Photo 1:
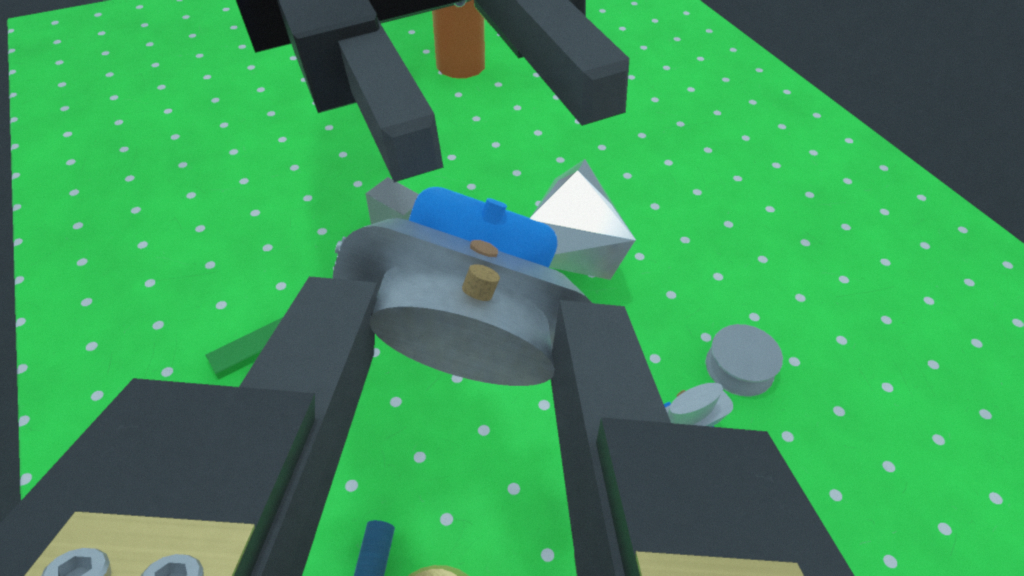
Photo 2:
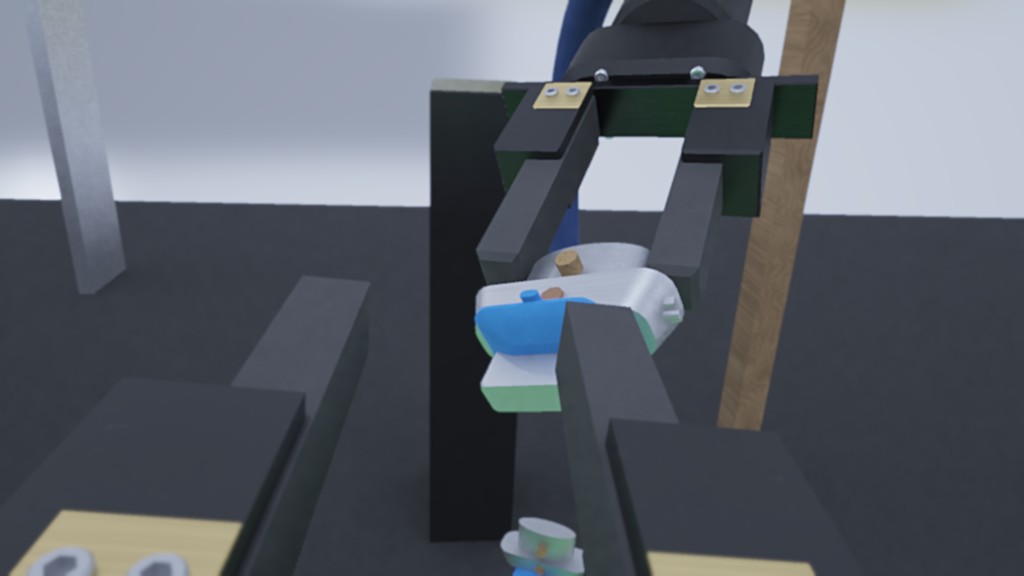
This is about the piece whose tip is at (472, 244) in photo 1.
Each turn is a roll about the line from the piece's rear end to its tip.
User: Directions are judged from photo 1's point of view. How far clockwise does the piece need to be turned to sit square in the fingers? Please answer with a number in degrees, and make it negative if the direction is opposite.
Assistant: -14

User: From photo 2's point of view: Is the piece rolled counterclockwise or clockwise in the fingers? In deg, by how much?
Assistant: 14 degrees counterclockwise
